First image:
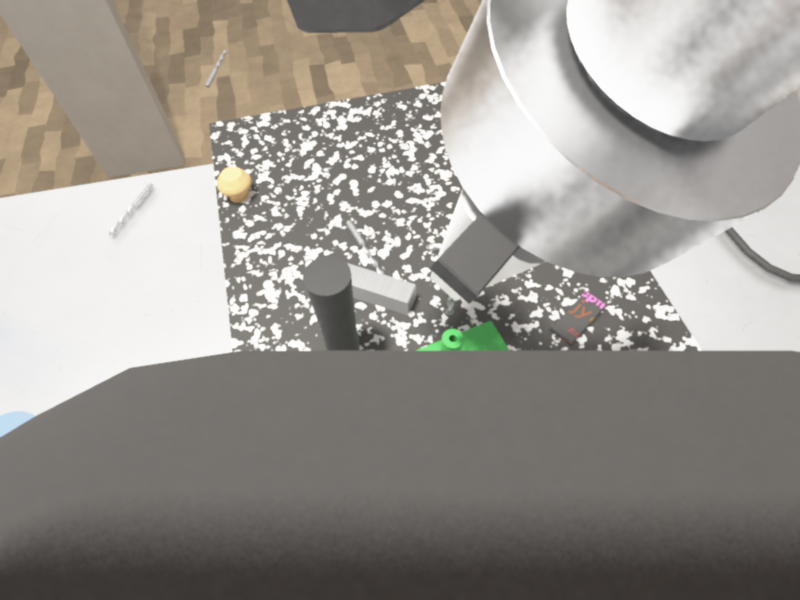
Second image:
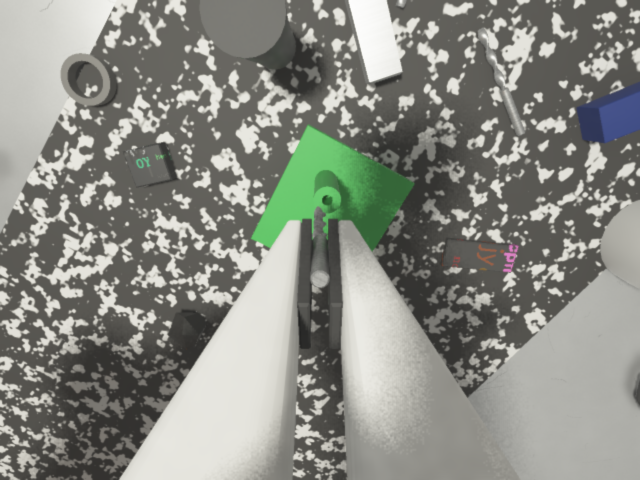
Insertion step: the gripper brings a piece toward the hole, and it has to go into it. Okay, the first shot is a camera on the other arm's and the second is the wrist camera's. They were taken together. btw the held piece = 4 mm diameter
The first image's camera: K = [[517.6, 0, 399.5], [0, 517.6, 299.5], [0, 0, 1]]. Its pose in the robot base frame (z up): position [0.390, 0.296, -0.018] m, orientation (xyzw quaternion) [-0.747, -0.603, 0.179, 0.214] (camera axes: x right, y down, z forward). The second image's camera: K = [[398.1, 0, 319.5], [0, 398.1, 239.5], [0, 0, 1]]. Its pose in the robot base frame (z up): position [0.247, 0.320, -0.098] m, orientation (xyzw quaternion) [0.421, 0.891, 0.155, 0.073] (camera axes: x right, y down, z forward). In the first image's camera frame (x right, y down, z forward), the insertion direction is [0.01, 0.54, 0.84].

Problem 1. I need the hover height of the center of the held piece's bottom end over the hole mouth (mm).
25.8
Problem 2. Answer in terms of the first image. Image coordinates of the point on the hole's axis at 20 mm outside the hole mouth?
(456, 318)
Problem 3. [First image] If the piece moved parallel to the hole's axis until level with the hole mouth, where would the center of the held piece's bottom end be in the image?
(445, 339)
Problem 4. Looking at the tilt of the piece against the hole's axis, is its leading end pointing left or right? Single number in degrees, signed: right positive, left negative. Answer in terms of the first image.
0
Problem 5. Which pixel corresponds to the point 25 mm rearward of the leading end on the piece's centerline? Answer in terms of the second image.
(319, 236)
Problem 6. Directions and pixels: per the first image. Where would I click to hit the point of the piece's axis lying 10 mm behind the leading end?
(450, 301)
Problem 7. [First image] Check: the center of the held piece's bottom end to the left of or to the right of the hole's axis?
left
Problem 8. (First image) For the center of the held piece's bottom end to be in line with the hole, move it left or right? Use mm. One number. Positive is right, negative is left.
3.7
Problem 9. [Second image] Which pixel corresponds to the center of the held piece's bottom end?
(319, 211)
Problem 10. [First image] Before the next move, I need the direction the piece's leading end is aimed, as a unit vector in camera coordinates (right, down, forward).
[0.01, 0.54, 0.84]
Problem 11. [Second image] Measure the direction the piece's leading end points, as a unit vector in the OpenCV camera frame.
[0.00, -0.34, 0.94]
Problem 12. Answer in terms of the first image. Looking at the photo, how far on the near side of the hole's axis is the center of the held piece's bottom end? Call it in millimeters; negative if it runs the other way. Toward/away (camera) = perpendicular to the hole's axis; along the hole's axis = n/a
1.2
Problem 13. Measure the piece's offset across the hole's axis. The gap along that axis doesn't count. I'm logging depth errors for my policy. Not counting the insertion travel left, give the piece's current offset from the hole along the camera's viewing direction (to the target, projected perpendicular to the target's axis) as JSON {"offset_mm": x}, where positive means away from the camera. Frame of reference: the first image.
{"offset_mm": -1.2}
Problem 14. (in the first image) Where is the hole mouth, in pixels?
(452, 338)
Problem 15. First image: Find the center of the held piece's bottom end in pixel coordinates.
(448, 313)
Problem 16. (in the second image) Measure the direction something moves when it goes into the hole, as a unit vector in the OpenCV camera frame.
[0.00, -0.34, 0.94]
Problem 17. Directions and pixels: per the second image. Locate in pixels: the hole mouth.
(327, 200)
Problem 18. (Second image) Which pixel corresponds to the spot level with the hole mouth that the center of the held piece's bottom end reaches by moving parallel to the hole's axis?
(319, 193)
